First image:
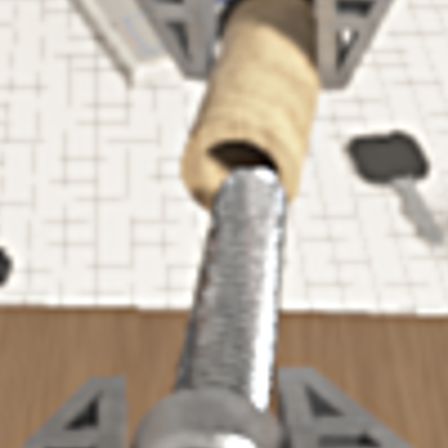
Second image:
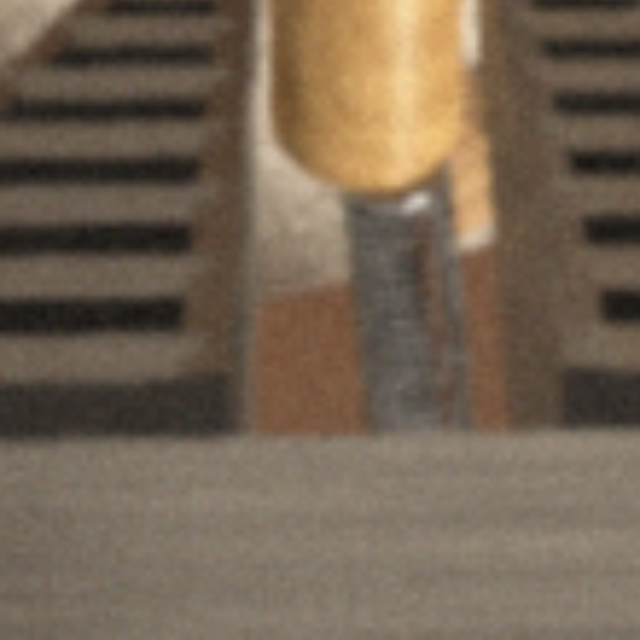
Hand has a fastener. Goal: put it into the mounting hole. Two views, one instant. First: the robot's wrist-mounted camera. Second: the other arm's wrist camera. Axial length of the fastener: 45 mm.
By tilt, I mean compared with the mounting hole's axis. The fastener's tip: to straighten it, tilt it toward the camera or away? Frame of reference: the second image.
Toward, by 7°.
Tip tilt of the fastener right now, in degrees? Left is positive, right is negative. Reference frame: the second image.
+5°
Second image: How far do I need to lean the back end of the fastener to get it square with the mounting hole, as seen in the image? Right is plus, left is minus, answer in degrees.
-5°
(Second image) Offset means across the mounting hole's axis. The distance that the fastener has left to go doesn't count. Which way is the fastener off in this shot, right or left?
It's off to the right.
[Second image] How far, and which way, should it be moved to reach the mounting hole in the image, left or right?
2.0 mm left
